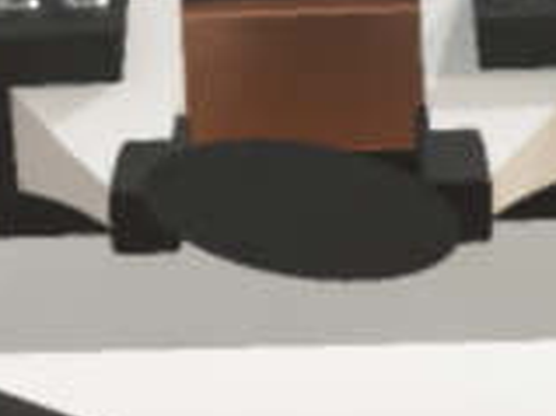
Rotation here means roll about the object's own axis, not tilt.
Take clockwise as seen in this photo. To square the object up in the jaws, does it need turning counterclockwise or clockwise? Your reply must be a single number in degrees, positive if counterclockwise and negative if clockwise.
11
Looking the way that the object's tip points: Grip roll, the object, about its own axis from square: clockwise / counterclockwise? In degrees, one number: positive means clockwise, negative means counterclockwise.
-11
